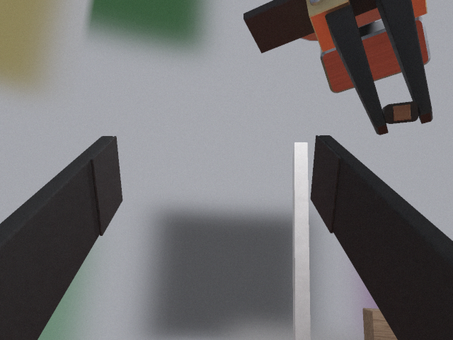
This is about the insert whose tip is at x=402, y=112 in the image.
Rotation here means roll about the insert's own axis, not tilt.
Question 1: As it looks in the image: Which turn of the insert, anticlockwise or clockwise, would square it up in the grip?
anticlockwise

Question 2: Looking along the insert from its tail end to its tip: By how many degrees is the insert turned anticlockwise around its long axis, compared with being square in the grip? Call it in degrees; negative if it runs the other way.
11

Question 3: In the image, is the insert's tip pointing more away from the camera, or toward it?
toward

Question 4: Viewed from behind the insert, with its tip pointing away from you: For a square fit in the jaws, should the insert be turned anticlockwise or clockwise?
clockwise
